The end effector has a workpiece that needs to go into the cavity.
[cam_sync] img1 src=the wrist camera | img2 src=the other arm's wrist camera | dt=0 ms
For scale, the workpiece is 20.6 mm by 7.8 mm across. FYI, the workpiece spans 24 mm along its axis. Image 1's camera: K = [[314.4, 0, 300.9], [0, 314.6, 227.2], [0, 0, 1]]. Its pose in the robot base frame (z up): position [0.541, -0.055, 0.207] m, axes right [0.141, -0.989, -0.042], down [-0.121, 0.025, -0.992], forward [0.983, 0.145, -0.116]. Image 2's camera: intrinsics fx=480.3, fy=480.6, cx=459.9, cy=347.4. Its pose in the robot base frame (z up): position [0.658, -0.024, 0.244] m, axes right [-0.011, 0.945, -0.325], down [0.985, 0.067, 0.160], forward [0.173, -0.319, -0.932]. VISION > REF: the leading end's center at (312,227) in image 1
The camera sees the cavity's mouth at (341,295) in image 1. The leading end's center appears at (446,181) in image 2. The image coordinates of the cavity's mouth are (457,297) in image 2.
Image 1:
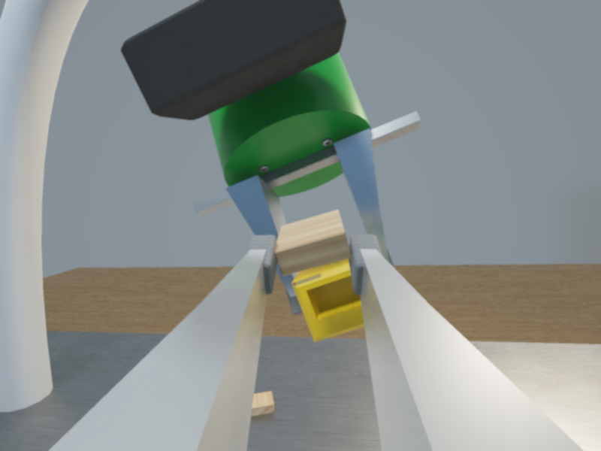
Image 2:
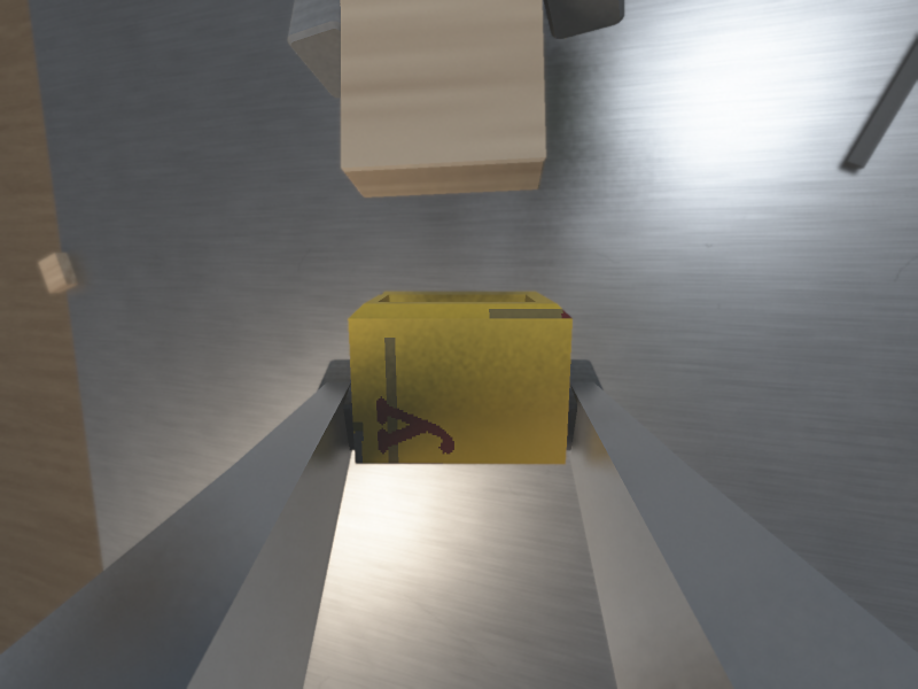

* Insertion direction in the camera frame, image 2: [0.00, 0.98, 0.20]
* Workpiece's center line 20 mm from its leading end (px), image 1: (312,249)
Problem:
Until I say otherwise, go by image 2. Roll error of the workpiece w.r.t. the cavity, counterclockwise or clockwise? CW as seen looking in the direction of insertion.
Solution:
Clockwise
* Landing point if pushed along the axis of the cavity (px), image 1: (316,224)
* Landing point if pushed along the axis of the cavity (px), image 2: (446,325)
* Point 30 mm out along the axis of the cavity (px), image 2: (456,114)
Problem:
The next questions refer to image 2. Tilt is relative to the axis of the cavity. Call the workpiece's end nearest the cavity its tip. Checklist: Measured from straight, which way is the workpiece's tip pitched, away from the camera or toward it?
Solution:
The tip is pitched 15° toward the camera.
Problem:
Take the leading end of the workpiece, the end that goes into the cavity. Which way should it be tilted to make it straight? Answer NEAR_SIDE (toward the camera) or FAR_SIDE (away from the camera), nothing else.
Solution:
FAR_SIDE
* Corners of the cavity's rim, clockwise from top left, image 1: (306,290), (366,270), (377,300), (317,320)
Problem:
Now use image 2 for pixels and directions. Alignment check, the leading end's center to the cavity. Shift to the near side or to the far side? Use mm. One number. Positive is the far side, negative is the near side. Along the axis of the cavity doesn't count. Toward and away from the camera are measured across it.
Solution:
+30.3
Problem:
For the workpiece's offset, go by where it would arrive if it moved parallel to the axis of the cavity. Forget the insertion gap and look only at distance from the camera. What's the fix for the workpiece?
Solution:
Move it away from the camera.
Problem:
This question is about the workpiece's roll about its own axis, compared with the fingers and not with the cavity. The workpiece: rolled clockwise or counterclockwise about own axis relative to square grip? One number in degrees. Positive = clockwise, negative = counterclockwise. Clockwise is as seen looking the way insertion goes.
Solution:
-17
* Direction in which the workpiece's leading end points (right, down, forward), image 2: [0.01, 1.00, -0.05]
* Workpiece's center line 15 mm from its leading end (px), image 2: (444,46)
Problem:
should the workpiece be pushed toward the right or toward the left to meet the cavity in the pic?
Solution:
toward the right
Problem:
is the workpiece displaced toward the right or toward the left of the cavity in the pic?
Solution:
toward the left
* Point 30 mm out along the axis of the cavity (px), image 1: (339,324)
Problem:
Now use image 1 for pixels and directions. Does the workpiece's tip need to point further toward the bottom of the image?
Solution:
Yes
